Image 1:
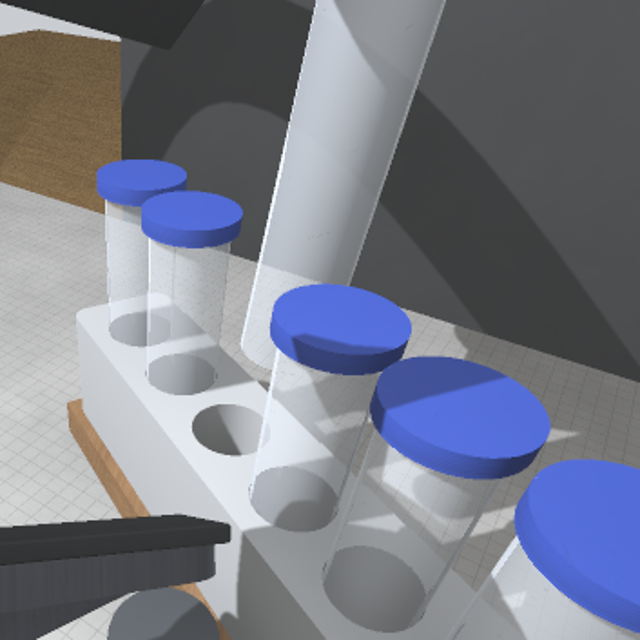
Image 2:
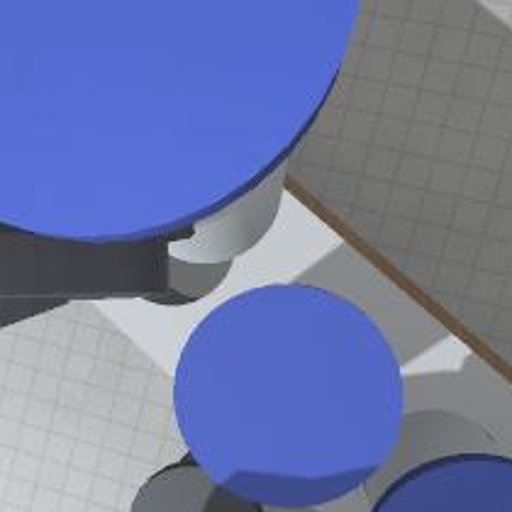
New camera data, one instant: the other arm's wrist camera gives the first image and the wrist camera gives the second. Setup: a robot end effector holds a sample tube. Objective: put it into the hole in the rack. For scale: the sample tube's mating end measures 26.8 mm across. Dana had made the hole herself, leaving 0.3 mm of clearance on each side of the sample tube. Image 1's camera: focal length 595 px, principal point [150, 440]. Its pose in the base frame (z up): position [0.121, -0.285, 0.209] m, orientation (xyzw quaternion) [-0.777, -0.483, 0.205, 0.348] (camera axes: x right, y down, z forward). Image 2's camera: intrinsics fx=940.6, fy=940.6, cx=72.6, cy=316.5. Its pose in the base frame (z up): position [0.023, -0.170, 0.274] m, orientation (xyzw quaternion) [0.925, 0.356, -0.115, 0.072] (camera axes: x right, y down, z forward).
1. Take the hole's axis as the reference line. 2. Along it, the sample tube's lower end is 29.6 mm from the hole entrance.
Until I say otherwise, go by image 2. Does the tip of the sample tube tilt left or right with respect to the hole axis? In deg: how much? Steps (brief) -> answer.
Tip at [206, 189]
50 mm back along its center line: [182, 145]
If it were straight, that would be at [157, 158]
The difference has a component of 24.5 px right
At about 7.68 px/mm, that's 24.5 / 7.68 = 3.2 mm
Its tail end leans asin(3.2 / 50) = 4° that way, so its tip points left
=> 4° left
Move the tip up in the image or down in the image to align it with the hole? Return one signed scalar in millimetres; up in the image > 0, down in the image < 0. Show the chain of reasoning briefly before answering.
Tip at [206, 189], hole at [171, 242]
Gap along the axis ≈ 29.6 mm
Pushed straight in, it lands at [224, 200]
Its miss has a component of 40.6 px up in the image
Scale that way ≈ 4.72 px/mm
Offset = 40.6 / 4.72 = 8.6 mm
=> -8.6
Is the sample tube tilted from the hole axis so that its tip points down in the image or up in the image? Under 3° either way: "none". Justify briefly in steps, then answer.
Tip at [206, 189]
50 mm back along its center line: [182, 145]
If it were straight, that would be at [157, 158]
The difference has a component of 13.2 px up in the image
At about 7.8 px/mm, that's 13.2 / 7.8 = 1.7 mm
Its tail end leans asin(1.7 / 50) = 2° that way, so its tip points down in the image
=> none
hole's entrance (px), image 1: [230, 428]
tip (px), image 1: [281, 351]
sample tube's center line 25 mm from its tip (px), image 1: [301, 280]
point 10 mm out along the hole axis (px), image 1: [234, 406]
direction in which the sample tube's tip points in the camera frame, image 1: [-0.09, 0.74, 0.67]
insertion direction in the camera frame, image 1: [-0.02, 0.74, 0.67]
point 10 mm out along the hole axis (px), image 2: [163, 240]
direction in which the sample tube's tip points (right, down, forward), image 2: [0.20, -0.02, 0.98]
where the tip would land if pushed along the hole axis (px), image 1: [267, 421]
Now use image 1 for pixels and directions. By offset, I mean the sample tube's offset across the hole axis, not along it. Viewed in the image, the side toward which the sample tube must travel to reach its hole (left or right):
Left
